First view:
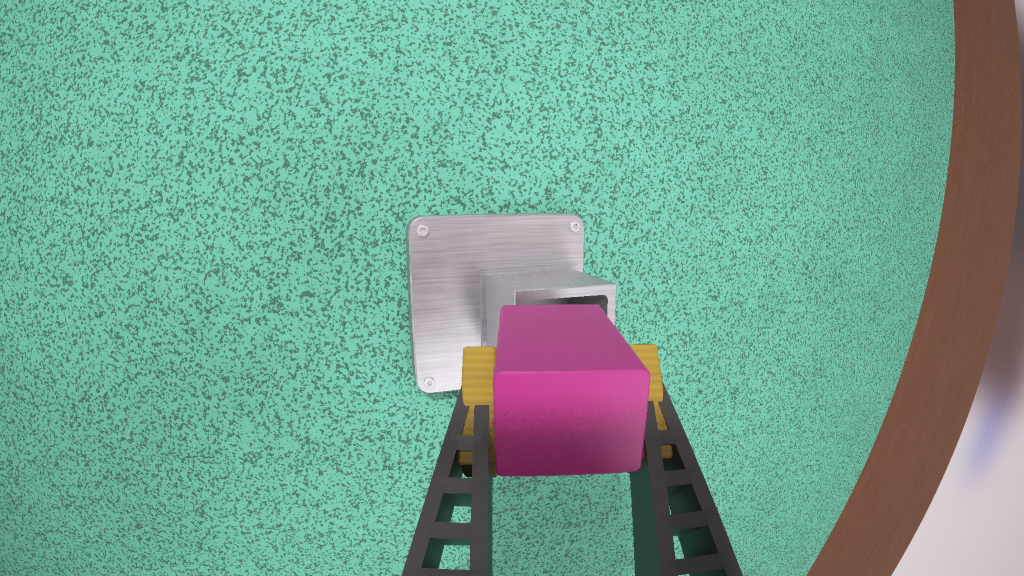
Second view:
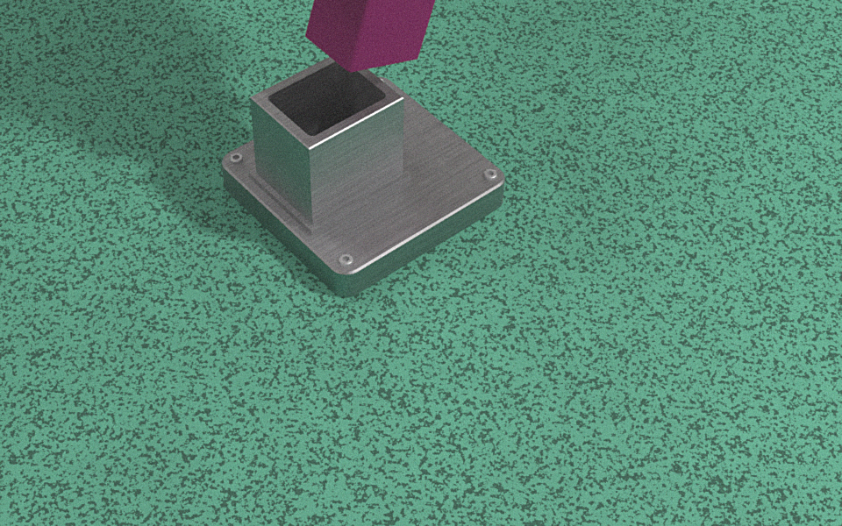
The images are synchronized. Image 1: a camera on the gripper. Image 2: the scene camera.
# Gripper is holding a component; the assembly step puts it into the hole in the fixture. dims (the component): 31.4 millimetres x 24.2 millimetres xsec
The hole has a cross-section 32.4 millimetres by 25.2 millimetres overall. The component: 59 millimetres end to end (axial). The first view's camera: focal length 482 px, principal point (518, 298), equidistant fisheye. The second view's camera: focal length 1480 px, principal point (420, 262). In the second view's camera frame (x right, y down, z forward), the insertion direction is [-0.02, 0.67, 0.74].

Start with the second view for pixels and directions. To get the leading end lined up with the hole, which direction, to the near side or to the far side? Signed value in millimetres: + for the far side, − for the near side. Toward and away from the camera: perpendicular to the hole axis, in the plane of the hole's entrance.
-6
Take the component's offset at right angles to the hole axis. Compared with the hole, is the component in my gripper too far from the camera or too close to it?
It's too far from the camera.
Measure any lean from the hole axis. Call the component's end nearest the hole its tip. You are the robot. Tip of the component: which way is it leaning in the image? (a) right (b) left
b
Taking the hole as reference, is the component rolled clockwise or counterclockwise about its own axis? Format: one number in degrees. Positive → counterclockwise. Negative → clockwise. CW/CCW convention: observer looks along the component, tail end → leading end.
0
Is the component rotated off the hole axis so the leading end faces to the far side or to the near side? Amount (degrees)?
near side, 12°
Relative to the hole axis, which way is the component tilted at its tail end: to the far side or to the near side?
far side
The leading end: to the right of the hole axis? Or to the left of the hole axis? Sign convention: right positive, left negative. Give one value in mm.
12
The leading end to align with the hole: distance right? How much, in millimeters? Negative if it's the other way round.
-12
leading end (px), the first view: (550, 341)
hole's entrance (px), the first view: (567, 331)
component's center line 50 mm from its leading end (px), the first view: (567, 409)
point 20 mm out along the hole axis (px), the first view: (593, 347)
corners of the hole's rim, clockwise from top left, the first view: (524, 300), (608, 294), (605, 359), (524, 370)
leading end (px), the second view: (361, 47)
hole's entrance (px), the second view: (327, 96)
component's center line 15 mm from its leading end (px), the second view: (372, 7)
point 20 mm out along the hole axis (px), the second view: (325, 50)
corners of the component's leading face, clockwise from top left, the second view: (302, 35), (373, 23), (419, 59), (349, 73)
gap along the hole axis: 16 mm
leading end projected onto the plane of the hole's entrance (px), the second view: (362, 84)
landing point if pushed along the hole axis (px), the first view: (532, 329)
